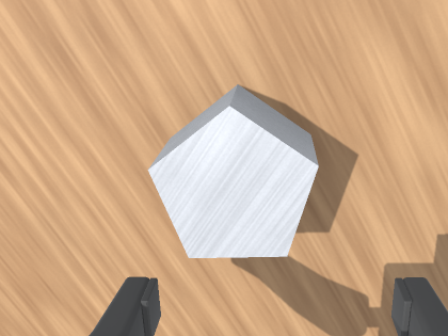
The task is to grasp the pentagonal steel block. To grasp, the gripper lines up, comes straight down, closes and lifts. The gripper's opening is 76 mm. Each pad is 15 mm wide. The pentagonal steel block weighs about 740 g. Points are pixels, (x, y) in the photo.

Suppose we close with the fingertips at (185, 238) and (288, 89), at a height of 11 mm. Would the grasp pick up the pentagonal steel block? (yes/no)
yes
